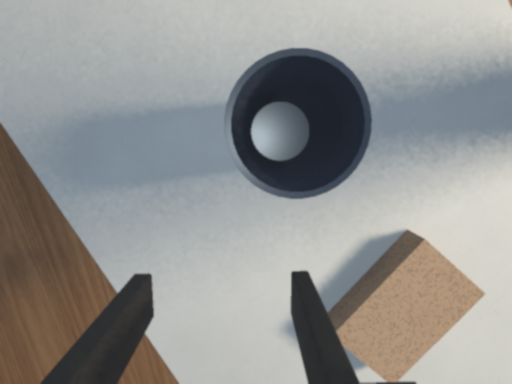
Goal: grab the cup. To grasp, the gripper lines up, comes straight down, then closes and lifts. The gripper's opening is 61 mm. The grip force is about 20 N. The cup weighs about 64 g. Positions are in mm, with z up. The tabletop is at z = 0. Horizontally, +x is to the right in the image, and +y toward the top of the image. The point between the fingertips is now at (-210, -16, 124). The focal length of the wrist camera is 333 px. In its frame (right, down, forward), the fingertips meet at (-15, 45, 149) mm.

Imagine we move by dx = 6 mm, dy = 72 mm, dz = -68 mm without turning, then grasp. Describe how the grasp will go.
It's held firmly, and lifts cleanly.
